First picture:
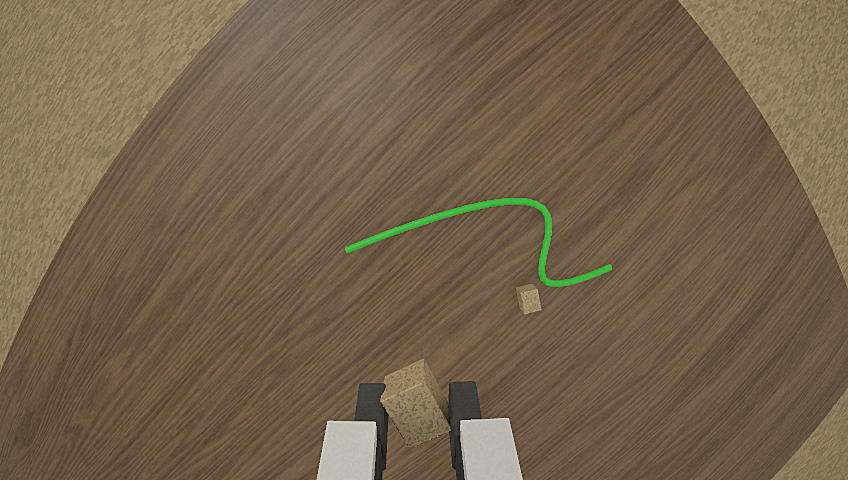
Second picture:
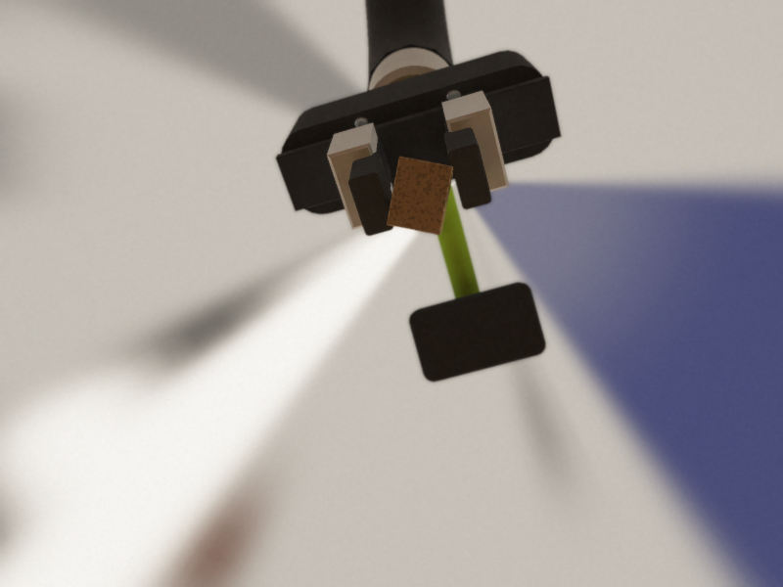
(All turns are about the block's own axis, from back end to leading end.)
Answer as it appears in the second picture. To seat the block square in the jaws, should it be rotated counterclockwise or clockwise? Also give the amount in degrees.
counterclockwise, 26 degrees
